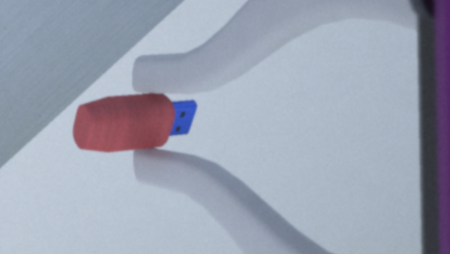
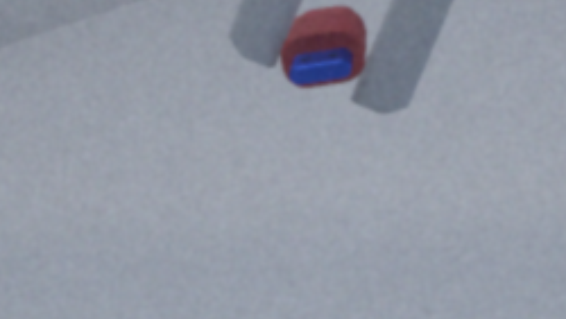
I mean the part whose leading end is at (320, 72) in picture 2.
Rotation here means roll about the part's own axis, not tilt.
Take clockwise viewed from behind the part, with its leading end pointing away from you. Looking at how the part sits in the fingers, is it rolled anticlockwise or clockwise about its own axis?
clockwise
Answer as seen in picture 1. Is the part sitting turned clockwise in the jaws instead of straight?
yes
